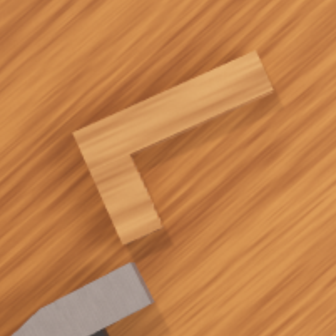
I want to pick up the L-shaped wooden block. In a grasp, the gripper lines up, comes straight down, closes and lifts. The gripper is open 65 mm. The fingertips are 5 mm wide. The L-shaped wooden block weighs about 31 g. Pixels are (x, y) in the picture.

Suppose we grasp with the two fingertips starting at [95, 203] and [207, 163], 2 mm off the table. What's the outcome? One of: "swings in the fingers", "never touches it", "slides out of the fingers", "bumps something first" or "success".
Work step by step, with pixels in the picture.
Way in: clear.
The fingers overlap it by 12 mm from their tips.
Width at the pads: 23 mm
Once gripped, the pads press on it about 10° from head-on.
Weight: about 31 g
Center of mass: [160, 137], 36 mm horizontally from the middle of where it's gripped
The pads can hold that.
Answer: success
